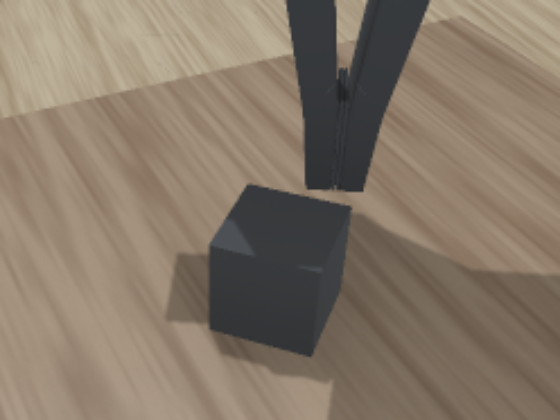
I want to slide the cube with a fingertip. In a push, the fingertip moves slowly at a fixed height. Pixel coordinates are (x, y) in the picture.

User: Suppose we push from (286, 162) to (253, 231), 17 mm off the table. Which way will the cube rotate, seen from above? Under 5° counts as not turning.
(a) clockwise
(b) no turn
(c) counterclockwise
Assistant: c
